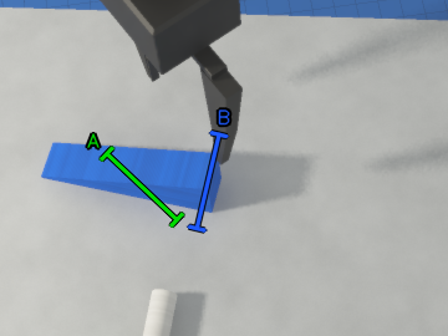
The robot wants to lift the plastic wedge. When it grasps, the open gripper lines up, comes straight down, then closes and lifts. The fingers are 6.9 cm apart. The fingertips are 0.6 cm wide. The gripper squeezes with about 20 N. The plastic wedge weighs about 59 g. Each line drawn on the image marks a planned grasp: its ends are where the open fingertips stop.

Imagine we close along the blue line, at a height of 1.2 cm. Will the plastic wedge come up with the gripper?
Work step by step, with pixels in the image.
Open fingertips: (196, 228) and (219, 134)
Way in: clear.
The fingers overlap it by 2.6 cm from their tips.
Width at the pads: 2.5 cm
Once gripped, the pads press on it head-on.
Weight: about 59 g
Center of mass: (153, 174), 3.6 cm horizontally from the middle of where it's gripped
The pads can hold that.
Answer: Yes
